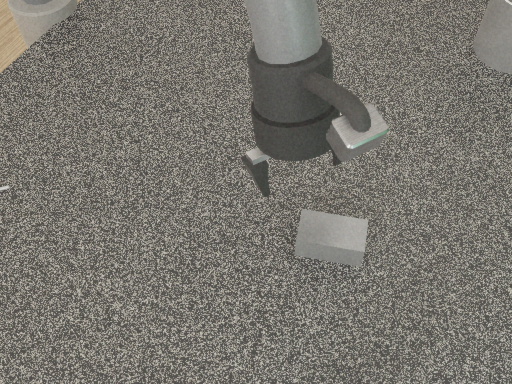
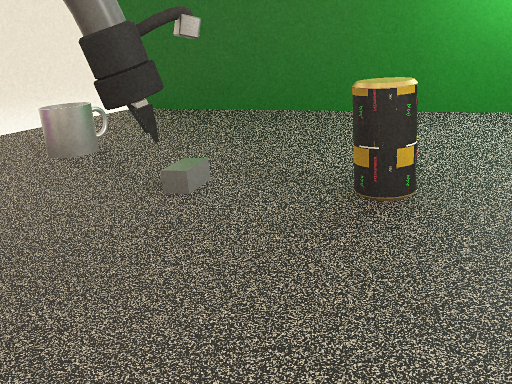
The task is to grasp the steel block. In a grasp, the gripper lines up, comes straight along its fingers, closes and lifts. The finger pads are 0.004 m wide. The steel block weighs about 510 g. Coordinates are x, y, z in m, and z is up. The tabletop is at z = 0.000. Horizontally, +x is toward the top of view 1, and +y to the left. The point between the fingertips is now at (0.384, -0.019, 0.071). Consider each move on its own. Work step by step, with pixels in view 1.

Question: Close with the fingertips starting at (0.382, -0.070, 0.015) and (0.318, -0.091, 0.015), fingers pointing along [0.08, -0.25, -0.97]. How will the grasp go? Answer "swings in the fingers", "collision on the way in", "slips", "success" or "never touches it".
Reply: Open fingertips: (350, 214) and (380, 273)
Their height above the table: 0.015 m
Way in: clear.
The fingers overlap it by 0.015 m from their tips.
They meet a corner or a slope.
That's too steep for friction to hold.
Answer: slips

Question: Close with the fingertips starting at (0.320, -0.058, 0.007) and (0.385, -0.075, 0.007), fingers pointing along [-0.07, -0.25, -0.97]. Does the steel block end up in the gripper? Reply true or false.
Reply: Open fingertips: (343, 275) and (355, 216)
Their height above the table: 0.007 m
Way in: clear.
The fingers overlap it by 0.023 m from their tips.
Width at the pads: 0.035 m
Once gripped, the pads press on it head-on.
Weight: about 510 g
Center of mass: (331, 237)
The pads can hold that.
Answer: true

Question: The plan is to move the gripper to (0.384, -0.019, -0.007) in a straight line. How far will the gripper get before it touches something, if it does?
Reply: Path of the gripper's tip: (302, 179) to (298, 224)
Height above the table: 0.071 m to -0.007 m
After 0.072 m, a finger hits the table at (326, 206).
Answer: About 0.072 m

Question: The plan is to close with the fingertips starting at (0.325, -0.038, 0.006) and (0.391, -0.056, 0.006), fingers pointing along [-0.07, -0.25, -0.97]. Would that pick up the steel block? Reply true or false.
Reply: Open fingertips: (322, 270) and (335, 212)
Their height above the table: 0.006 m
Way in: clear.
The fingers overlap it by 0.024 m from their tips.
Width at the pads: 0.035 m
Once gripped, the pads press on it head-on.
Weight: about 510 g
Center of mass: (331, 237)
The pads can hold that.
Answer: true

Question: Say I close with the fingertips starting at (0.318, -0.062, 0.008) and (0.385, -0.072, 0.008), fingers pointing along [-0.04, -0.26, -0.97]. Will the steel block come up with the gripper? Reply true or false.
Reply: Open fingertips: (348, 277) and (352, 216)
Their height above the table: 0.008 m
Way in: clear.
The fingers overlap it by 0.022 m from their tips.
Width at the pads: 0.035 m
Once gripped, the pads press on it head-on.
Weight: about 510 g
Center of mass: (331, 237)
The pads can hold that.
Answer: true
